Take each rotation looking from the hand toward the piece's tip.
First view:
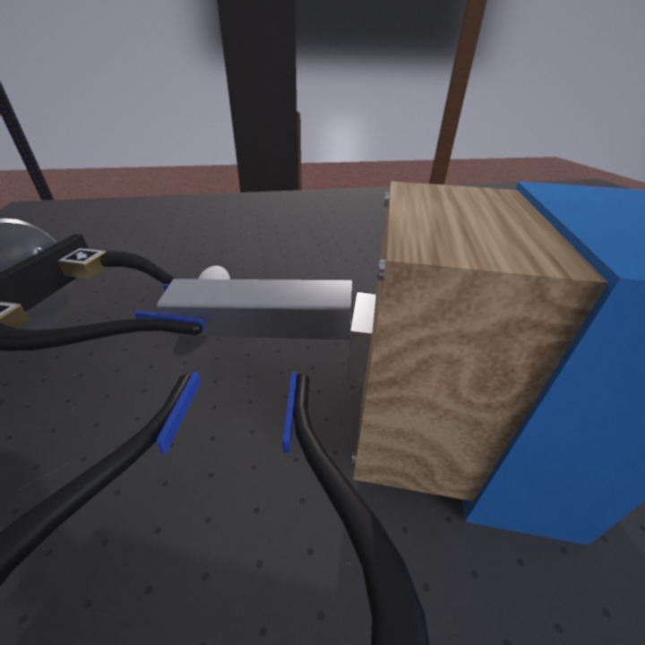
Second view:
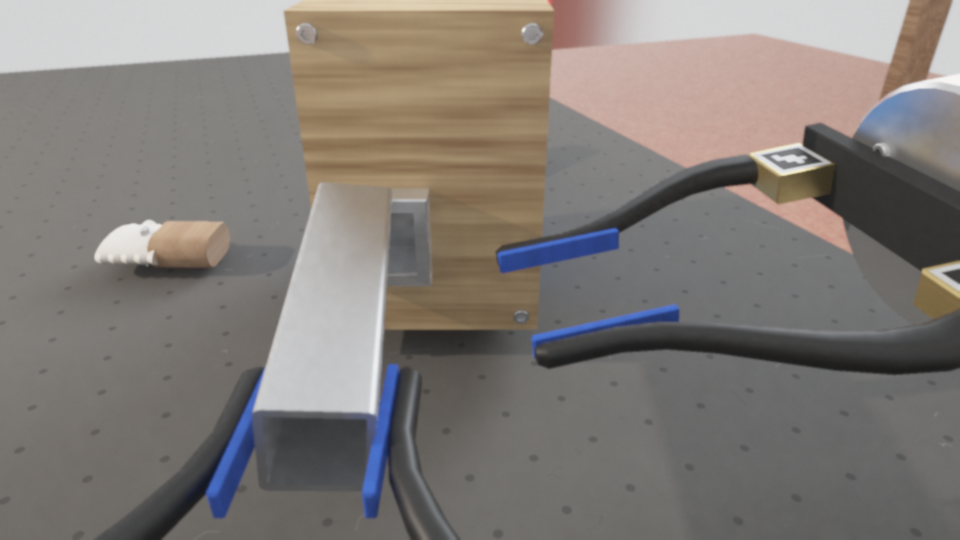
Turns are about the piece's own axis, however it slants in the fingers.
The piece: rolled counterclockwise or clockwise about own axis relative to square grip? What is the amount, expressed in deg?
7.0 degrees clockwise

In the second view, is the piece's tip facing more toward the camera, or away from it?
away
